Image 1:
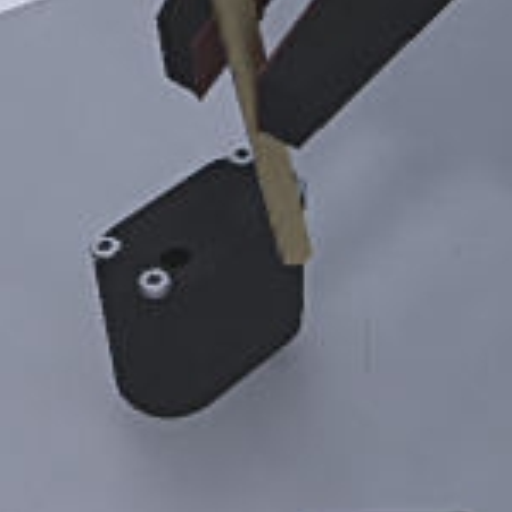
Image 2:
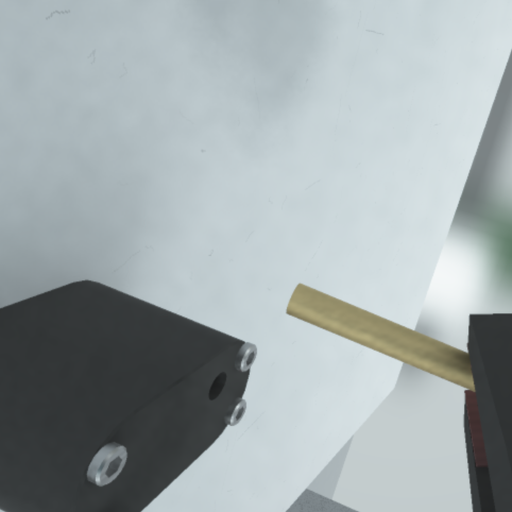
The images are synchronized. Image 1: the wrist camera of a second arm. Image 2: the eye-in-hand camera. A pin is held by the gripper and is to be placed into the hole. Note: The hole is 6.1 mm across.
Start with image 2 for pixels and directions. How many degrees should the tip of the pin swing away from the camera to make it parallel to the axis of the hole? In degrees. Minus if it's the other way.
11

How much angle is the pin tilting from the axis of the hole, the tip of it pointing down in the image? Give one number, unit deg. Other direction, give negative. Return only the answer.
0

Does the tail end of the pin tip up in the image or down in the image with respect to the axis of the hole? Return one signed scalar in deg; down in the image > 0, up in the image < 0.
0

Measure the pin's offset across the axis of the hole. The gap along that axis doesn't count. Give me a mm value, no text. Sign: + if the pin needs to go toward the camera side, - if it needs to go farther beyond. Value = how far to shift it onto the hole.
-19.6

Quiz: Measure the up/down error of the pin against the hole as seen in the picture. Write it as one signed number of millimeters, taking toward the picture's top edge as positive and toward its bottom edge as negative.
+20.1 mm

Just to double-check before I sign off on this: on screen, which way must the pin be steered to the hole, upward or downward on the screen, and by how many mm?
Downward, 20.1 mm

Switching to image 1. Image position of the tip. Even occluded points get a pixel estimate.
(295, 253)

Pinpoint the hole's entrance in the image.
(175, 257)

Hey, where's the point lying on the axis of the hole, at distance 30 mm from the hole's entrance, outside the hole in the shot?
(161, 132)

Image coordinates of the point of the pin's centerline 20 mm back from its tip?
(274, 168)

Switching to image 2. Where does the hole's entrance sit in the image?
(217, 386)

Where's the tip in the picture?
(293, 298)

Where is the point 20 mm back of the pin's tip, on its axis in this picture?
(399, 342)

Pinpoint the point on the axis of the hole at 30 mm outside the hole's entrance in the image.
(351, 442)

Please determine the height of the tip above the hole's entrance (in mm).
14.1

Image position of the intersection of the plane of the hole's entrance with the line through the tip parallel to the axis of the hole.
(222, 271)

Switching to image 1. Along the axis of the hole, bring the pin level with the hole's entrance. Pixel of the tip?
(295, 308)

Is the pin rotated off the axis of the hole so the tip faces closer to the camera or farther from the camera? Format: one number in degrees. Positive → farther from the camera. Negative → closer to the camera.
1
